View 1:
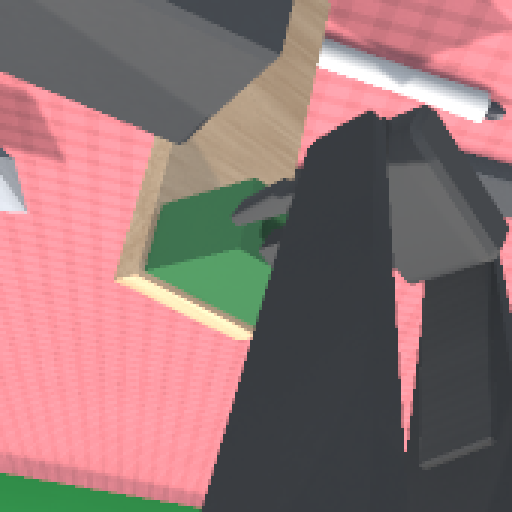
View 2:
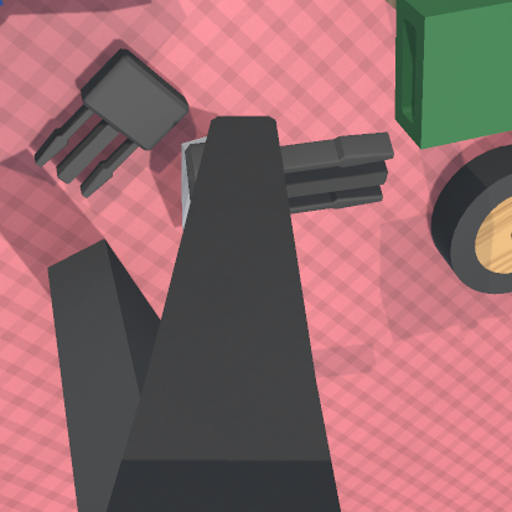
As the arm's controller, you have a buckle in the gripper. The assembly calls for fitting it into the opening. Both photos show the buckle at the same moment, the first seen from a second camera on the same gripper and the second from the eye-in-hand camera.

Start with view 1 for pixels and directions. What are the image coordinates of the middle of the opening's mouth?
(304, 246)

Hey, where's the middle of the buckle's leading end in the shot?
(269, 250)

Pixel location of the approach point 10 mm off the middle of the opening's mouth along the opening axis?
(351, 235)

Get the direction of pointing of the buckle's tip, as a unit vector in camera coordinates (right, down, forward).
[-0.82, 0.28, 0.51]

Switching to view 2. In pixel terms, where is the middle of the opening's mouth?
(408, 72)

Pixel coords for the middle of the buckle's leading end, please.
(384, 167)

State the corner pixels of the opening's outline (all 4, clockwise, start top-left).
(403, 16), (416, 28), (413, 125), (401, 111)

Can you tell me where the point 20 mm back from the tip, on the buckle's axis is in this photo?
(272, 183)

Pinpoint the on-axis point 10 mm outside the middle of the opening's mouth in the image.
(355, 82)

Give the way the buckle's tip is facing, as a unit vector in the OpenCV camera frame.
[0.98, -0.14, 0.13]

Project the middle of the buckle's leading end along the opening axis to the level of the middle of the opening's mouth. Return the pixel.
(425, 159)

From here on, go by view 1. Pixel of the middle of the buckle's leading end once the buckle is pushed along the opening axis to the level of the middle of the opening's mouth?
(232, 259)

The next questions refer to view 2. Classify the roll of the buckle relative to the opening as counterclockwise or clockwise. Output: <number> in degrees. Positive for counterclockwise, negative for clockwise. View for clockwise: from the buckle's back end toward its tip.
-26

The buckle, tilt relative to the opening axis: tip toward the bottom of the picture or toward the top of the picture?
Down

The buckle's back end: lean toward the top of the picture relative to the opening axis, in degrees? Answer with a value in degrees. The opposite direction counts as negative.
4

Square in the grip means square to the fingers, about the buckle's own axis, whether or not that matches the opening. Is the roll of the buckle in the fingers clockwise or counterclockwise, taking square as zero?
Clockwise

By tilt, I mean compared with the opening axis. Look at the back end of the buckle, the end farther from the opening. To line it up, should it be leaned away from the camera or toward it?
Toward it

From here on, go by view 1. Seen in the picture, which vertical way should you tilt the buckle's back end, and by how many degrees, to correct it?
Down, 5°

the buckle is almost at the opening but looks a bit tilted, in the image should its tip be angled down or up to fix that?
its tip should be angled up.

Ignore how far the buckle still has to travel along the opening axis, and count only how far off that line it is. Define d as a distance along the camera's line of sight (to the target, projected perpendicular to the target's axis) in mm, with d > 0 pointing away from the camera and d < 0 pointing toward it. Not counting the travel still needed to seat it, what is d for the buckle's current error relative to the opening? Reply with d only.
-16

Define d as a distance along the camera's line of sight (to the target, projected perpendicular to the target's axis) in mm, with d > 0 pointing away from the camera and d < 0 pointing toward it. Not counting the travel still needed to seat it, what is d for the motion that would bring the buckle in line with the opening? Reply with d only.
16
